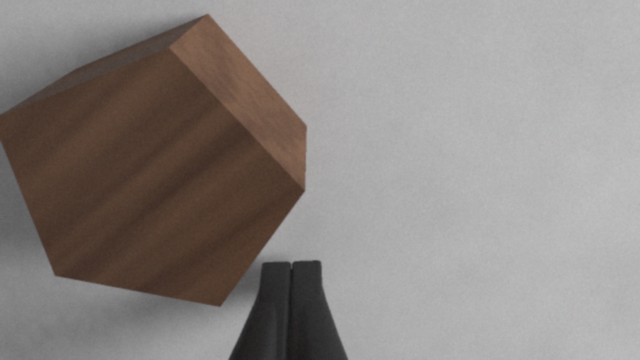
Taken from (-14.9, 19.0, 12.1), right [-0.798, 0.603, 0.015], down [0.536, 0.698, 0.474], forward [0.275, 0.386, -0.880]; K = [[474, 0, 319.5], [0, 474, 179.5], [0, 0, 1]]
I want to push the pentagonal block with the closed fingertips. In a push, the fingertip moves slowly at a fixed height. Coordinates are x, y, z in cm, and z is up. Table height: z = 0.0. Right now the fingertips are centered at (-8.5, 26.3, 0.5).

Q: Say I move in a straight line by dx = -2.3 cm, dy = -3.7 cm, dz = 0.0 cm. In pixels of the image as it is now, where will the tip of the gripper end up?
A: (274, 149)

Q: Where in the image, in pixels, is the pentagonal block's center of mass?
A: (173, 160)

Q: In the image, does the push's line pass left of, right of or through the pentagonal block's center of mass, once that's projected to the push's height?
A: Right of it

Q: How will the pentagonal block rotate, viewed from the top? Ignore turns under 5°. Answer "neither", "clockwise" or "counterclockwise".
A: counterclockwise

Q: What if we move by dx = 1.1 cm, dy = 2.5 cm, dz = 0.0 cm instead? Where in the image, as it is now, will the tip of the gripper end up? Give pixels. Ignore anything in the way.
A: (314, 339)

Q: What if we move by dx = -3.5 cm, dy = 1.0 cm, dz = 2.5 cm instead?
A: (422, 300)

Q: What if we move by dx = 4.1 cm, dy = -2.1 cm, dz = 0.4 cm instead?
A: (147, 308)

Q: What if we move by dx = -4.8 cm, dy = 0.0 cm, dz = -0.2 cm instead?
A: (423, 193)

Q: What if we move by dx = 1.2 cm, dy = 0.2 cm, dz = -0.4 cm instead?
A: (268, 289)
